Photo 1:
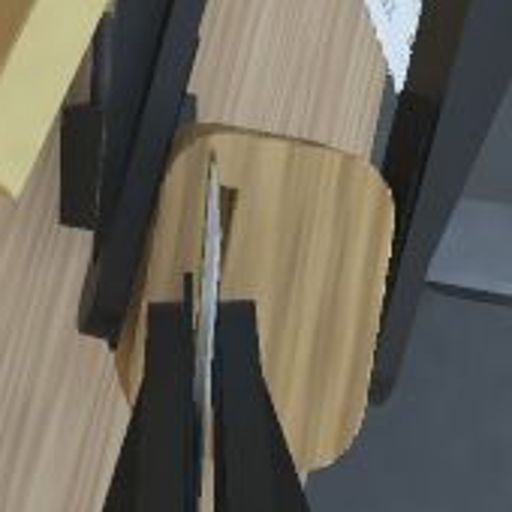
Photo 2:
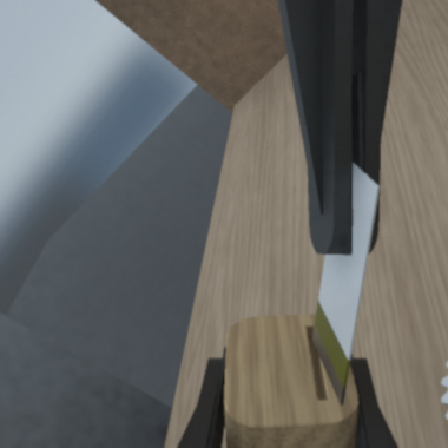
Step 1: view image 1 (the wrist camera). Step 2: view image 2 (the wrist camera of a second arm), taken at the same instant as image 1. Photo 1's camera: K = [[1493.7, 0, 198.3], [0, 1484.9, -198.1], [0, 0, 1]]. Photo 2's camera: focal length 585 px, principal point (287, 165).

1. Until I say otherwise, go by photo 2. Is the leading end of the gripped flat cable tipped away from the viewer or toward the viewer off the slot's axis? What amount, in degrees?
Toward, 7°

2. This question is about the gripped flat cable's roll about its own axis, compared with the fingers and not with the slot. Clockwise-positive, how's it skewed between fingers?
+6°

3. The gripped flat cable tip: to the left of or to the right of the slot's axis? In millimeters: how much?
Right, 2.3 mm

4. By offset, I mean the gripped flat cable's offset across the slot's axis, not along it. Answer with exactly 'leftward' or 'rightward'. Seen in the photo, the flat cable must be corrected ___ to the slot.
leftward

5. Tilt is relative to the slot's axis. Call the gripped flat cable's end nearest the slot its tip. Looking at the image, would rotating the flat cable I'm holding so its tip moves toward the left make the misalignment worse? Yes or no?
Yes

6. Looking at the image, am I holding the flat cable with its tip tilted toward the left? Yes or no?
Yes

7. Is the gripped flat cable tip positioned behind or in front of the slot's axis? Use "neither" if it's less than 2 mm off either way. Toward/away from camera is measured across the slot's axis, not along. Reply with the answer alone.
In front

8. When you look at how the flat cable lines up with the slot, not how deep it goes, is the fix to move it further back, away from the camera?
Yes

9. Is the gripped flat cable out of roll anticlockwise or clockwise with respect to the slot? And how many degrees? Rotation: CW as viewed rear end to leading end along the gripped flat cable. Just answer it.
Anticlockwise, 7°

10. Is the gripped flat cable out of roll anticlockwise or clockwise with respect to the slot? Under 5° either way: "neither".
Anticlockwise

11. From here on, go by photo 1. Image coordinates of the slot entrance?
(208, 297)

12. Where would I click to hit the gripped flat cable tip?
(204, 252)

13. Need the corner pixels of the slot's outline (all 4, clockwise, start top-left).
(220, 185), (236, 188), (196, 411), (179, 409)

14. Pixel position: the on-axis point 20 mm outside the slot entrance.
(239, 334)

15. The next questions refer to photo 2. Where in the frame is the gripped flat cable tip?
(326, 369)

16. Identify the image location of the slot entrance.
(315, 358)

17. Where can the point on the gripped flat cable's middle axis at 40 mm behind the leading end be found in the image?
(354, 191)

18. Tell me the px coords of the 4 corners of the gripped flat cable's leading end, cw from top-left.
(312, 339), (315, 339), (342, 403), (339, 404)

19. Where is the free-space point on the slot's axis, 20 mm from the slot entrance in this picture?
(317, 280)

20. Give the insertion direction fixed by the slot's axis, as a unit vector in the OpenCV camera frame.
[0.00, 0.93, 0.36]

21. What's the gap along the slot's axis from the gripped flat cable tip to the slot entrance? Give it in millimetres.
1.1 mm

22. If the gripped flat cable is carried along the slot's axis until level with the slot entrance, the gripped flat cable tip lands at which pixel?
(326, 373)

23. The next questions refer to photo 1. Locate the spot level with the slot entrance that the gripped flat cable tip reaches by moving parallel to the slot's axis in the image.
(202, 250)
